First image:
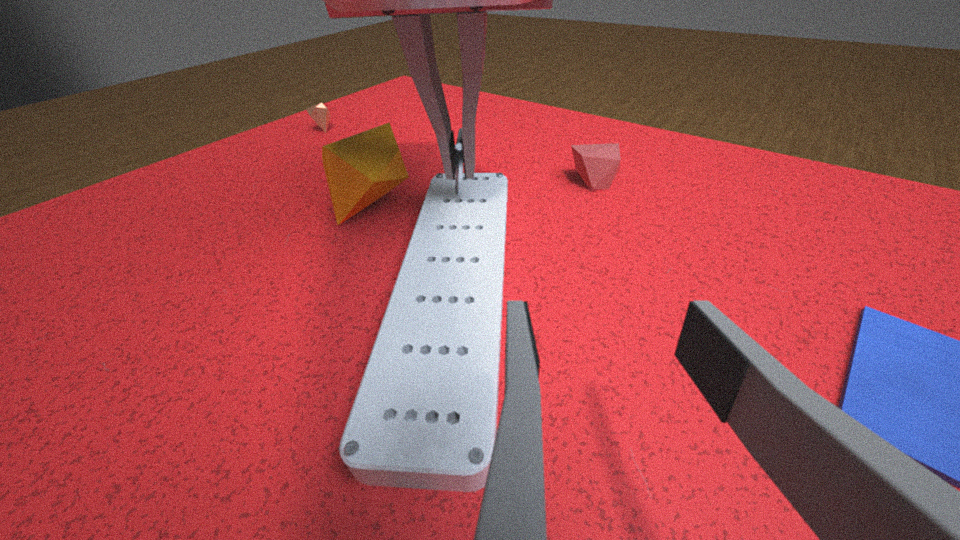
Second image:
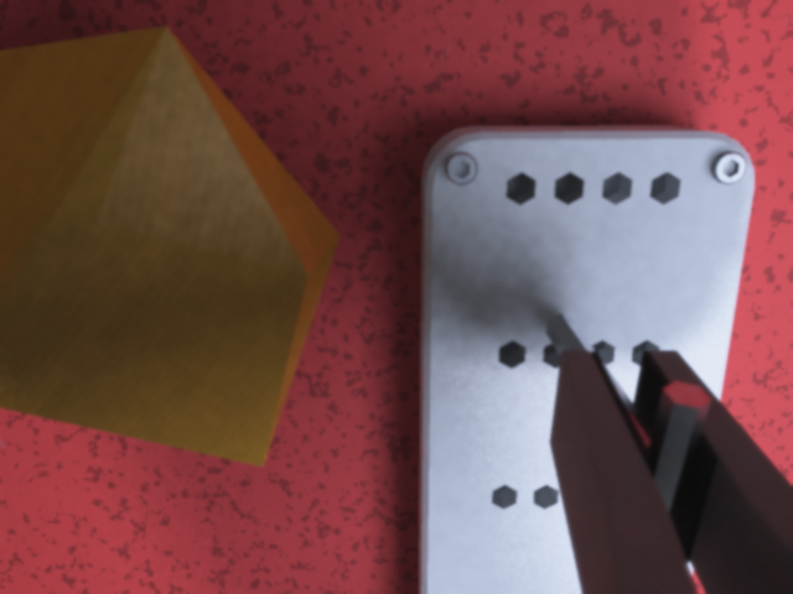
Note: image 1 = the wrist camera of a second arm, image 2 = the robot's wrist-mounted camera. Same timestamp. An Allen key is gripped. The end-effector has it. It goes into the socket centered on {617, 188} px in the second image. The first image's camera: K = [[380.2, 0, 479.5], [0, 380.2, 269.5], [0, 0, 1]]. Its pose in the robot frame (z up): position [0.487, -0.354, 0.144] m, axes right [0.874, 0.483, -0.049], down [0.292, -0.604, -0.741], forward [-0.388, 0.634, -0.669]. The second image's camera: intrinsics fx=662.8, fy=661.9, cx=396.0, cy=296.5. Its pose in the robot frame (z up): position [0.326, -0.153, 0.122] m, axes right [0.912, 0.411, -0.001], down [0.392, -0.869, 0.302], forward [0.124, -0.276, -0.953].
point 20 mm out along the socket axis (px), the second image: [665, 210]
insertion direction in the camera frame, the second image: [0.00, -0.30, 0.95]
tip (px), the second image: [558, 325]
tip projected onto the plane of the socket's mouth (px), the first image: [458, 195]
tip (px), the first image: [458, 193]
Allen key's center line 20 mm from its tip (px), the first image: [459, 167]

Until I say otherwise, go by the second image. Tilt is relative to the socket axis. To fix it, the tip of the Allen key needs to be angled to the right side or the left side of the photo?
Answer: It needs to be angled to the right side.
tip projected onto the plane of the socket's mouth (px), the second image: [555, 321]
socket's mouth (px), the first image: [474, 178]

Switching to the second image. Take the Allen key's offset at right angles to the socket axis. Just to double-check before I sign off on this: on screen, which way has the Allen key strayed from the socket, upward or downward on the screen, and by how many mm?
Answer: Downward, 22 mm

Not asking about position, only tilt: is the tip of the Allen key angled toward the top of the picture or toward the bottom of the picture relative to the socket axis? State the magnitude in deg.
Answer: 11° up

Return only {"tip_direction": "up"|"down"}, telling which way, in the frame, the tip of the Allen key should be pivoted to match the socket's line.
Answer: {"tip_direction": "down"}
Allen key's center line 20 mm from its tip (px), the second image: [607, 397]

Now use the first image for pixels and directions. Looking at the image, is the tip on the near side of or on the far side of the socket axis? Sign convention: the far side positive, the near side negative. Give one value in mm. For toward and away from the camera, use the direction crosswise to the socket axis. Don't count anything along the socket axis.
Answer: -21
